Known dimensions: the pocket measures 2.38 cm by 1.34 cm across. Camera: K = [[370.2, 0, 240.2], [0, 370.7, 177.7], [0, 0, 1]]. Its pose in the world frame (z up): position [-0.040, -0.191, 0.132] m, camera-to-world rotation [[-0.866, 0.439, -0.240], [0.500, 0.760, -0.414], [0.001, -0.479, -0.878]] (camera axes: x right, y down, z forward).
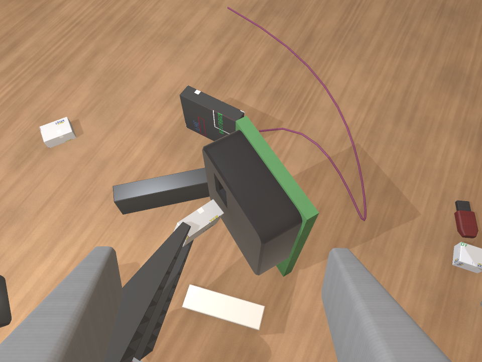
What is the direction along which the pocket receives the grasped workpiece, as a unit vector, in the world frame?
[-1.00, -0.01, 0.00]
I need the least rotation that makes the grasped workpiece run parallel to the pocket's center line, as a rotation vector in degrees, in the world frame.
[0, 11, -11]
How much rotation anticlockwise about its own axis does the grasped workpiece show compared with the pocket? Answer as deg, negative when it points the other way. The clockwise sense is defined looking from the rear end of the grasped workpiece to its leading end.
-12
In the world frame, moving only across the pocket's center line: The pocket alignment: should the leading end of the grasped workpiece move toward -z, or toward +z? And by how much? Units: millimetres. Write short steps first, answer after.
Move toward the bottom of the picture ≈ -11.0 mm, along [-0.01, 0.92, -0.40]
Move away from the viewer ≈ -6.2 mm, along [0.00, -0.40, -0.92]
z: -11.0 × -0.4 + -6.2 × -0.92 = 10.1 mm
So: +z, 10.1 mm
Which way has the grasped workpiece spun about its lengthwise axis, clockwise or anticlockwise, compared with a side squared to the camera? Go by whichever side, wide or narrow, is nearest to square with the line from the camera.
Anticlockwise
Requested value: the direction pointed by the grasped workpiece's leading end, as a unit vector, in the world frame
[-0.96, -0.20, -0.19]
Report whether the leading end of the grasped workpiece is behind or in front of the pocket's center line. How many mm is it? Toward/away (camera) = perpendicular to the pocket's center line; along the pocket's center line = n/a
Unclear from this view: probably between 3.0 mm behind and 19.0 mm behind. A closer look or another angle would help.
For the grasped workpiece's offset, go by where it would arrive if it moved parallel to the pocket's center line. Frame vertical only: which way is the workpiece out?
Toward the bottom
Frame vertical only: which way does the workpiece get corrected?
Toward the top
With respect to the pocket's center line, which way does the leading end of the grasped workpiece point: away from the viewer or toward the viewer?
Away
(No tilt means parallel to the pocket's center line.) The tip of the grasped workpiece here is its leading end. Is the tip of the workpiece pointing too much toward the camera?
No
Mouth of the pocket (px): (220, 191)
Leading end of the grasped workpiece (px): (215, 211)
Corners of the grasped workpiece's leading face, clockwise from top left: (213, 199), (223, 212), (216, 222), (207, 210)
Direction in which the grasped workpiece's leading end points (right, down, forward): [0.73, -0.48, 0.48]
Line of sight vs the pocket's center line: 80°
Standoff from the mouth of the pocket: 9.3 mm
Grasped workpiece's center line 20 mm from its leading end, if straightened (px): (190, 224)
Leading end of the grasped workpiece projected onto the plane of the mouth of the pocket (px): (226, 205)
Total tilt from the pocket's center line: 16°
